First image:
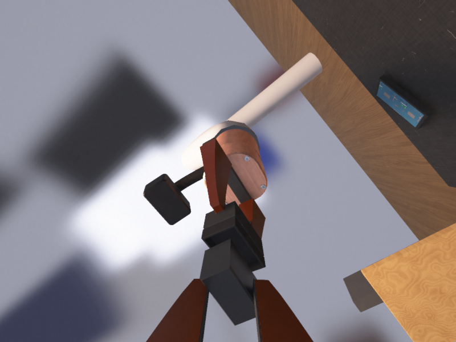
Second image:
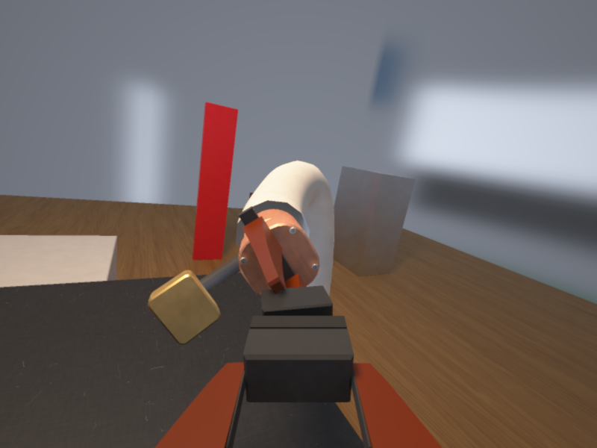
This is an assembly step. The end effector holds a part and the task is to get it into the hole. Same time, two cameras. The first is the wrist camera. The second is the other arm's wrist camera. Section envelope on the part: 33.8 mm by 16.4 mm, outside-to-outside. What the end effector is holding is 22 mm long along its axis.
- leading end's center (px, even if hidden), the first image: [232, 265]
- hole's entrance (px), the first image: [234, 253]
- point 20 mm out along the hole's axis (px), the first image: [234, 284]
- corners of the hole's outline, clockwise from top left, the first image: [204, 239], [234, 227], [263, 266], [235, 276]
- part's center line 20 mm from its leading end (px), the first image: [232, 295]
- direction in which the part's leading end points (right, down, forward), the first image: [0.02, -0.30, 0.95]
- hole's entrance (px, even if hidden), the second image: [298, 336]
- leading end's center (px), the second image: [298, 322]
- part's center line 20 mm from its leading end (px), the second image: [292, 302]
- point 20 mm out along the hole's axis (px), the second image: [298, 310]
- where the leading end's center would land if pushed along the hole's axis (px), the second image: [298, 334]
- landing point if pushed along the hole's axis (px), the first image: [232, 254]

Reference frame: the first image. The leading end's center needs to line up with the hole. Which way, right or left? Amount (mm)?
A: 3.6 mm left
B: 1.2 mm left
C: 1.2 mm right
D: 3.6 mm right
C

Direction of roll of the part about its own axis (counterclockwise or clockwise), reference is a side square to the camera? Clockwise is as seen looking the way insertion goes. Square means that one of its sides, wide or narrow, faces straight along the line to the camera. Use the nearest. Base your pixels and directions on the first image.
counterclockwise

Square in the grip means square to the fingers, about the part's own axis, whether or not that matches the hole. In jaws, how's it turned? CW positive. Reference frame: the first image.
-30°

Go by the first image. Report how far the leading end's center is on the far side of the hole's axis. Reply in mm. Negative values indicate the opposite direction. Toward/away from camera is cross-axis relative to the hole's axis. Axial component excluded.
0.7

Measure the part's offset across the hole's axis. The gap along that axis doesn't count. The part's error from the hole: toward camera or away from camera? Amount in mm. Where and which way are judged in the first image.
Away from camera, 0.7 mm.

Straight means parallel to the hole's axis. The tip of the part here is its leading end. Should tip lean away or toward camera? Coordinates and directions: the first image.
toward

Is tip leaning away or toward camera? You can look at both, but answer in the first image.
away
